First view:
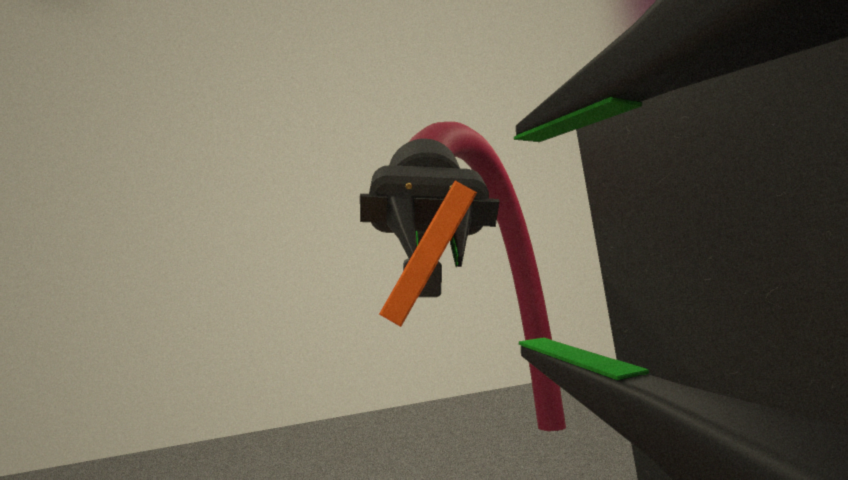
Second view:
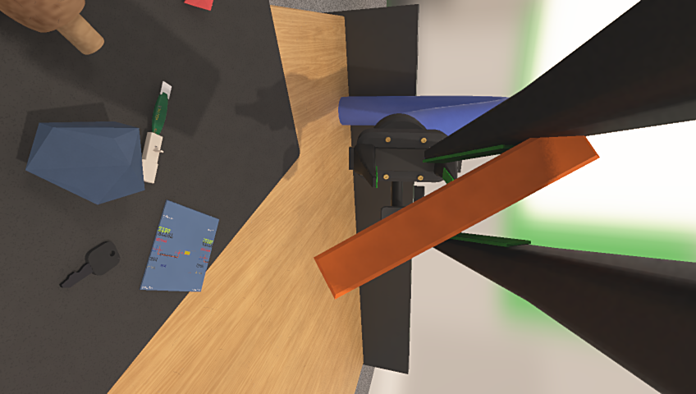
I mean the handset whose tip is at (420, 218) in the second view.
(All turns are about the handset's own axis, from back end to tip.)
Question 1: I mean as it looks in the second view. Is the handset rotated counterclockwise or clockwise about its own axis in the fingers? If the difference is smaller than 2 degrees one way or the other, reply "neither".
Counterclockwise
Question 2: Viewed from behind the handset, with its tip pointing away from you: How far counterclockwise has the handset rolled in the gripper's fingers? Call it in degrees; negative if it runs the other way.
28
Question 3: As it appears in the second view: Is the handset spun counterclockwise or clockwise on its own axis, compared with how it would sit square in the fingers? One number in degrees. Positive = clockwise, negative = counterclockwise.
-28
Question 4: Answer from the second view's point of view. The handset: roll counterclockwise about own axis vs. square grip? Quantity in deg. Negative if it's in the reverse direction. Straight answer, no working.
28
